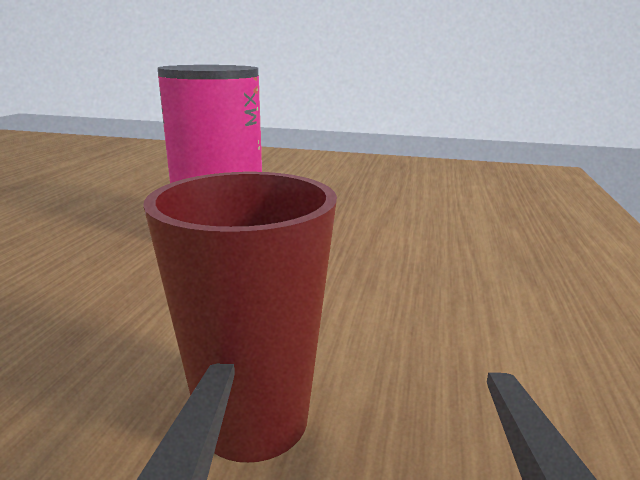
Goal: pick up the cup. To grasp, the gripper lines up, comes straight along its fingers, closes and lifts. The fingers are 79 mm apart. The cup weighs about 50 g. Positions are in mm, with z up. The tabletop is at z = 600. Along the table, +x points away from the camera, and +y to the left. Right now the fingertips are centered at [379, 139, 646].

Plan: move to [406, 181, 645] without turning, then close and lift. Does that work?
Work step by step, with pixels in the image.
Open fingertips: [131, 322] and [347, 329]
Their height above the table: 45 mm
Way in: clear.
The fingers overlap it by 25 mm from their tips.
Width at the pads: 51 mm
Once gripped, the pads press on it about 5° from head-on.
Weight: about 50 g
Center of mass: [249, 321]
The pads can hold that.
Answer: Yes.
